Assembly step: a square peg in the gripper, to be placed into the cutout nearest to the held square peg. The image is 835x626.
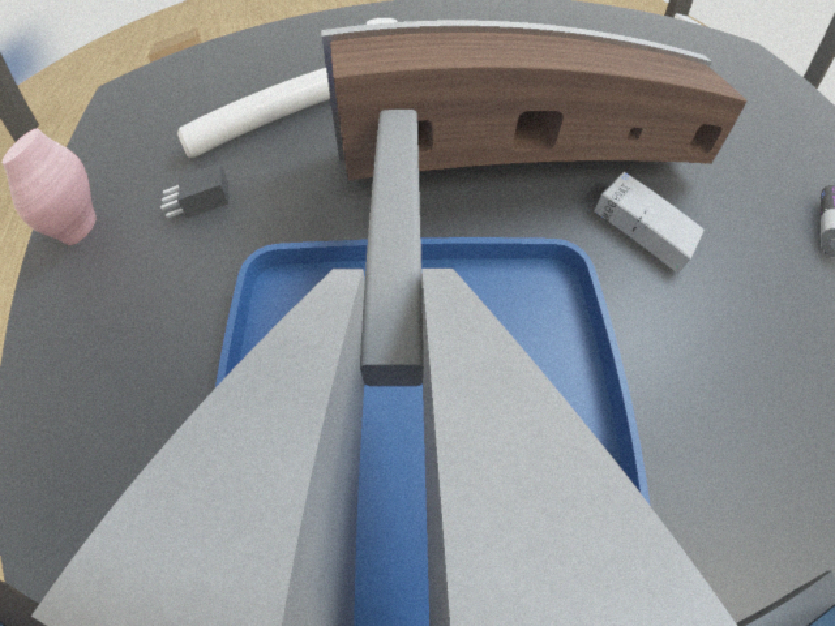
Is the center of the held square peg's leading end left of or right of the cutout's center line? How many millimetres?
Left, 3.0 mm

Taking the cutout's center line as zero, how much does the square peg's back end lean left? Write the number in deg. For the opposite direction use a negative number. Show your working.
Tip at (398, 124)
50 mm back along its center line: (394, 241)
If it were straight, that would be at (433, 239)
The difference has a component of 37.3 px left
At about 4.28 px/mm, that's 37.3 / 4.28 = 8.7 mm
Its back end leans asin(8.7 / 50) = 10° that way, so its tip points right
Final answer: 10

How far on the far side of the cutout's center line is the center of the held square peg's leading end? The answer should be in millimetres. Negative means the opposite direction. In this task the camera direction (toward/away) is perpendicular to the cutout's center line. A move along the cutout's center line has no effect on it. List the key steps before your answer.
Tip at (398, 124), cutout at (412, 138)
Gap along the axis ≈ 2.9 mm
Pushed straight in, it lands at (397, 120)
Its miss has a component of 22.3 px toward the camera
Scale that way ≈ 2.41 px/mm
Offset = 22.3 / 2.41 = 9.3 mm
Final answer: -9.3

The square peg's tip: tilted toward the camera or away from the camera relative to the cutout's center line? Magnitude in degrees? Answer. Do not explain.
Away, 3°

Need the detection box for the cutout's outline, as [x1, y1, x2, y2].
[392, 121, 432, 156]

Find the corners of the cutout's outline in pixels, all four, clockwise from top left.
(392, 124), (432, 121), (430, 151), (393, 156)

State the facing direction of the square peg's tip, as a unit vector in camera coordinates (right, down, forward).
[-0.02, -0.86, 0.51]

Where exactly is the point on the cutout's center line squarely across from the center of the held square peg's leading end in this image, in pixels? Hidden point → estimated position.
(414, 143)
